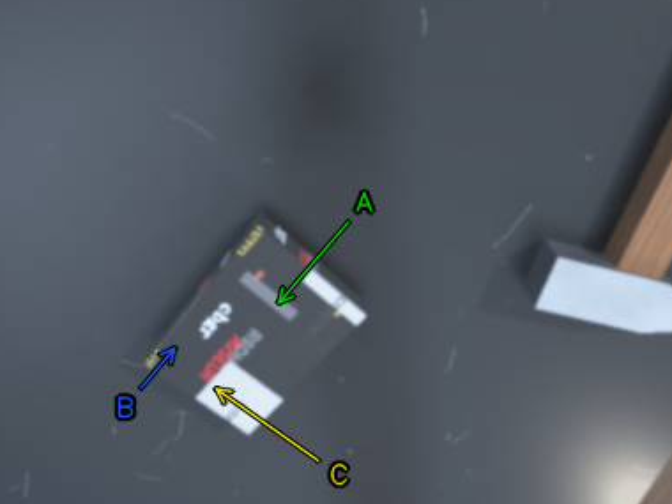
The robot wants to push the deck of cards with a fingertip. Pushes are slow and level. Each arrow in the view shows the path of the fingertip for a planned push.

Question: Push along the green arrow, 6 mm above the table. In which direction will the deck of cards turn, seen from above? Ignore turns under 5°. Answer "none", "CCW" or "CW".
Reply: none
